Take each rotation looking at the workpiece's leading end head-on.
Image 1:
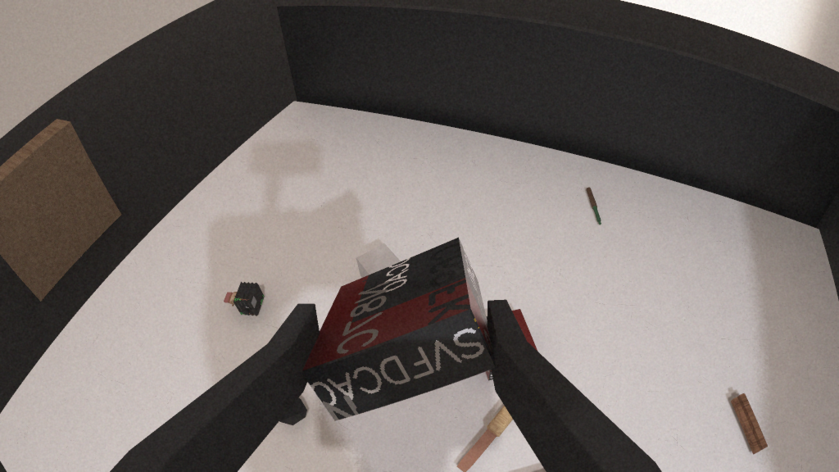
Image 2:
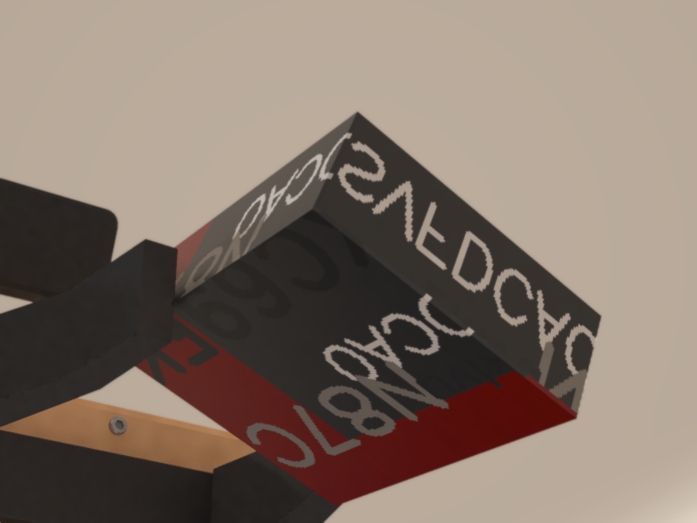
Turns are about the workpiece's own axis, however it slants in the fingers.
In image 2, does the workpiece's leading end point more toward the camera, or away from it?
toward
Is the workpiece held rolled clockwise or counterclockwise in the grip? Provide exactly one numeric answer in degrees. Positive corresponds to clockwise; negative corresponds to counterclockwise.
22
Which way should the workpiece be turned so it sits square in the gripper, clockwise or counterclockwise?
counterclockwise
